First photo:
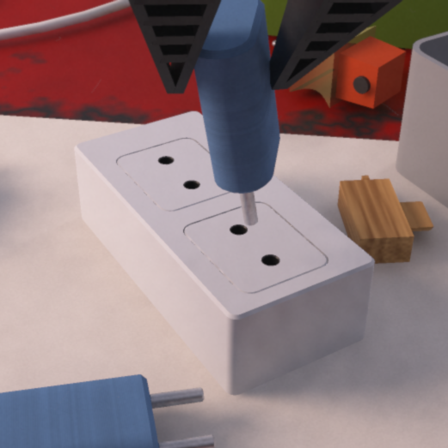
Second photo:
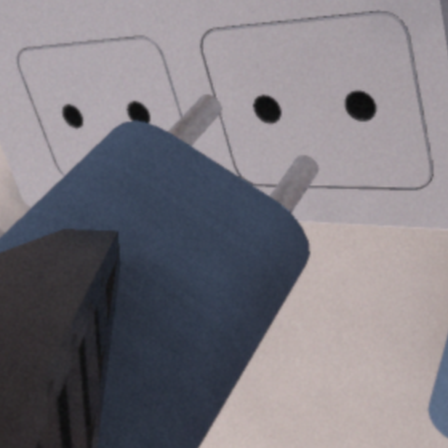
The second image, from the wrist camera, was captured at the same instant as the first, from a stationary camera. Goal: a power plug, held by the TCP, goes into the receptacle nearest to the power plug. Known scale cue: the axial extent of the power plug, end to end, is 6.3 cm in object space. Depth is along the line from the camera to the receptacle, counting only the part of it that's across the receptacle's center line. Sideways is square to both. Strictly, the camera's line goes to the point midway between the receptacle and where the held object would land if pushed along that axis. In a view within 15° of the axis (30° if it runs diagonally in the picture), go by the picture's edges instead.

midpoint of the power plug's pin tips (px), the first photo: [255, 203]
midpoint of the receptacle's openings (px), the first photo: [254, 244]
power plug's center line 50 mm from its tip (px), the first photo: [234, 63]
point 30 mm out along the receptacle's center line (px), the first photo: [257, 165]
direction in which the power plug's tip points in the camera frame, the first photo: [0.14, 0.75, 0.65]
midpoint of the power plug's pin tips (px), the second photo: [259, 133]
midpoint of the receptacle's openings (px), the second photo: [312, 107]
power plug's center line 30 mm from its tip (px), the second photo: [161, 257]
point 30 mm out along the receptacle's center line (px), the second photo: [228, 190]
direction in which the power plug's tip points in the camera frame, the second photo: [0.43, -0.56, 0.71]
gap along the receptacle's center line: 14.0 mm
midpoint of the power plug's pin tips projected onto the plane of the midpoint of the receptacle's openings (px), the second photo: [296, 99]
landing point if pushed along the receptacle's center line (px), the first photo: [253, 238]
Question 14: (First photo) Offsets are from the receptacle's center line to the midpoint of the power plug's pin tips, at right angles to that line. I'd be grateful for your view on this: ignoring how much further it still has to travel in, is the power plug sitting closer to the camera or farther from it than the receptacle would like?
farther
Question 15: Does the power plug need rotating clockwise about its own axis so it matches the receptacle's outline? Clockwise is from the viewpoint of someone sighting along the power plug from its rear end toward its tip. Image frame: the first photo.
no
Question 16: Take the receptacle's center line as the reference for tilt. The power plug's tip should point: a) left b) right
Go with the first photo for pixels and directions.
a
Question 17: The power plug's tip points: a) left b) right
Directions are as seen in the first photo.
b
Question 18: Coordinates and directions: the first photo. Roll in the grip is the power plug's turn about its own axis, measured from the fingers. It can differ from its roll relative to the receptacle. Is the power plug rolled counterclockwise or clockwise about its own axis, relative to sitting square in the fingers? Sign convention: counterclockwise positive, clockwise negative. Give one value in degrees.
-26
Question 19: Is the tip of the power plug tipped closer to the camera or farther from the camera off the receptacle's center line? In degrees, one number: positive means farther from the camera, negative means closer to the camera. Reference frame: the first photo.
4
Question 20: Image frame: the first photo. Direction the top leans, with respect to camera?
Toward the camera.
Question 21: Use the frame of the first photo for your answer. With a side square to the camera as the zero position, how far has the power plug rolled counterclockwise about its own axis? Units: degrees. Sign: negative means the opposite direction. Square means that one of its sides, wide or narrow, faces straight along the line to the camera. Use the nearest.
-13
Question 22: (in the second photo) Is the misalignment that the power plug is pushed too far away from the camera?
Yes
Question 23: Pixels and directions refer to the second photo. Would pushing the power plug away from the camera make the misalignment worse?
Yes
